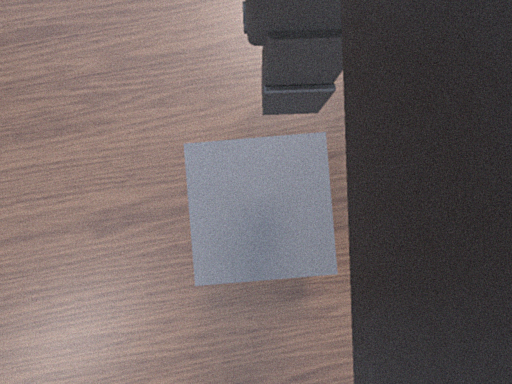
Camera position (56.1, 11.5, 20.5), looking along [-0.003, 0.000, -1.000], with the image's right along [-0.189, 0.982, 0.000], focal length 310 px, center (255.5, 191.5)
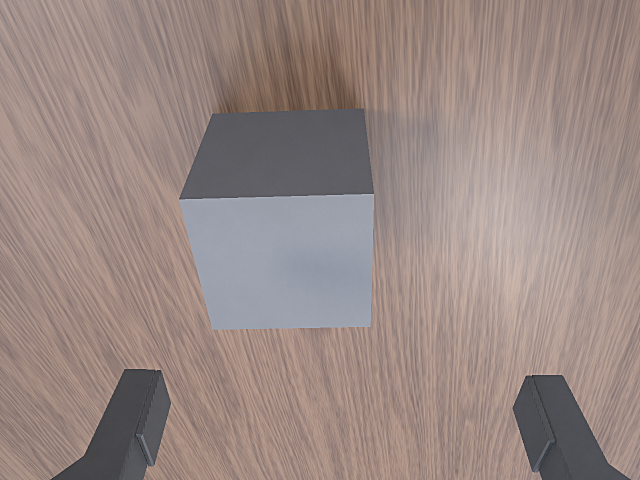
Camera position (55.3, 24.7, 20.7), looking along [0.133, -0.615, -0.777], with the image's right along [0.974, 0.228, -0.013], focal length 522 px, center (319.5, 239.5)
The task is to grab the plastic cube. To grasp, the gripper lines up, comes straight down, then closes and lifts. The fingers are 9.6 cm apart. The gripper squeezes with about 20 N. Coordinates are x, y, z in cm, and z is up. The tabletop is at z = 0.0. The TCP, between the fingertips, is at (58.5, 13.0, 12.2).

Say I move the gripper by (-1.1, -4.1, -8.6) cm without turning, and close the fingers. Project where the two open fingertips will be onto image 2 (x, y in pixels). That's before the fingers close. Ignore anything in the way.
(183, 272) and (398, 275)

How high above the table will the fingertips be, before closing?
3.6 cm

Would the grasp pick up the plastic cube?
Yes

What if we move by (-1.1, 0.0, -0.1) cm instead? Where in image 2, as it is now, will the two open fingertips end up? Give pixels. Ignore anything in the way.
(128, 379) and (481, 384)

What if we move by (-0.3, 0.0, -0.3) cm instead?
(156, 375) and (503, 380)
